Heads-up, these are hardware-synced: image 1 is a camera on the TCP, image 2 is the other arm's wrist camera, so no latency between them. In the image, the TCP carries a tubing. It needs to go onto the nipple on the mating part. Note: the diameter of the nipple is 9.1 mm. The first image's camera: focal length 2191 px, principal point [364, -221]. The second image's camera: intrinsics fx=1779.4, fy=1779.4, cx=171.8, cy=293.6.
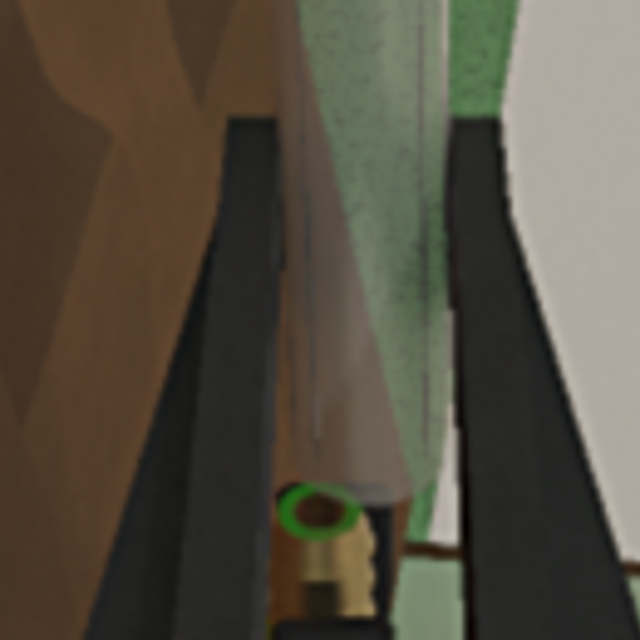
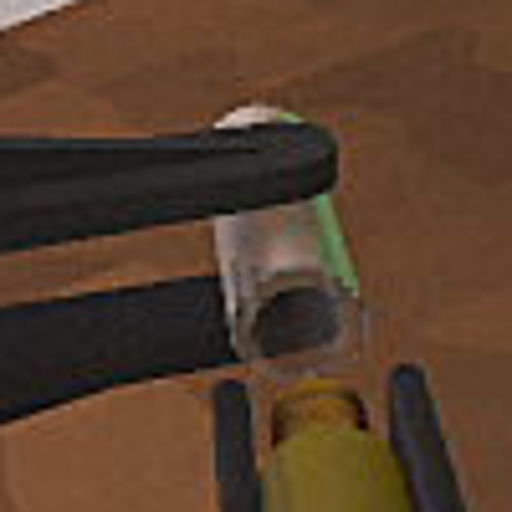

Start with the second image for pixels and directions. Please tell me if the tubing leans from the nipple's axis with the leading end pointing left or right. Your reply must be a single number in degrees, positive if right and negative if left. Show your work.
Leading end at [299, 330]
30 mm back along its center line: [272, 218]
If it were straight, that would be at [277, 212]
The difference has a component of 5.4 px left
At about 8.81 px/mm, that's 5.4 / 8.81 = 0.6 mm
Its tail end leans asin(0.6 / 30) = 1° that way, so its leading end points right
Answer: 1
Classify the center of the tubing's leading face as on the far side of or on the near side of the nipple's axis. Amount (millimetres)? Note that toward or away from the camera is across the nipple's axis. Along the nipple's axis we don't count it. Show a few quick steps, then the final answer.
The second image: leading end at [299, 330], nipple at [314, 403]
The first image: leading end at [371, 450], nipple at [319, 511]
Let g be the gap along the axis, d the offset away from the second image's camera, and s the offset to the right in the second image
s ≈ -0.2 mm
In the second image it looks 7.3 mm out along the axis: 0.49 g - 0.87 d = 7.3
In the first image it looks 4.7 mm out along the axis: 0.75 g + 0.08 d + 0.66 s = 4.7
Solving: g = 6.9 mm, d = -4.5 mm
Answer: Near side, 4.5 mm
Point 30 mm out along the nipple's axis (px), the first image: [316, 214]
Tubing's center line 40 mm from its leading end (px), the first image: [359, 37]
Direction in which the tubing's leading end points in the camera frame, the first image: [0.02, 0.91, 0.41]
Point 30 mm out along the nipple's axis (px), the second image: [290, 272]
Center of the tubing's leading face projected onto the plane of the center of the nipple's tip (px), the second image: [305, 363]
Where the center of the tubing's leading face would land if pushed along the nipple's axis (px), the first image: [371, 515]
